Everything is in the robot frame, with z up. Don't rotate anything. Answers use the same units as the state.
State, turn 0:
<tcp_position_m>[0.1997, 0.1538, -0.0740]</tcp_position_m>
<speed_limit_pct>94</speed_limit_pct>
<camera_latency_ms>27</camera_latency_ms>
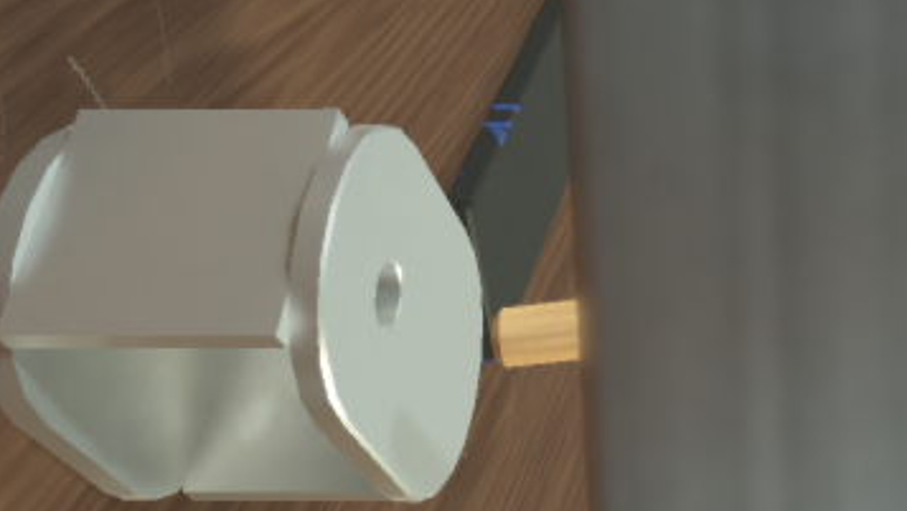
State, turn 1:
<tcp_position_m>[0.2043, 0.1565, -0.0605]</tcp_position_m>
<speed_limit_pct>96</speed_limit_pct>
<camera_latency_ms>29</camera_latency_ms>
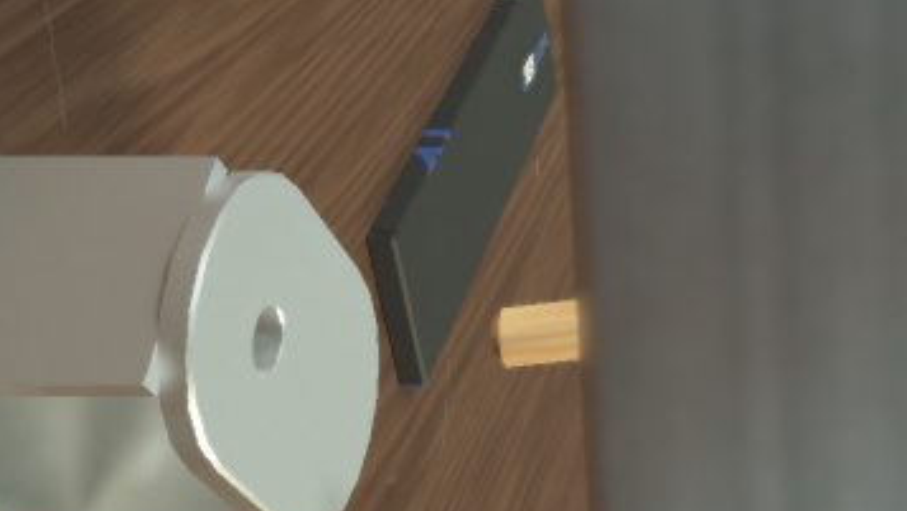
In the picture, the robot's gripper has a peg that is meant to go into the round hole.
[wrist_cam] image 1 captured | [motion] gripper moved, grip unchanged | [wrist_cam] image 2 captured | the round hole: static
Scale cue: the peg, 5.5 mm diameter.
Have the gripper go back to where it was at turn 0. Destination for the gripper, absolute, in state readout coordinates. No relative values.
[0.1997, 0.1538, -0.0740]
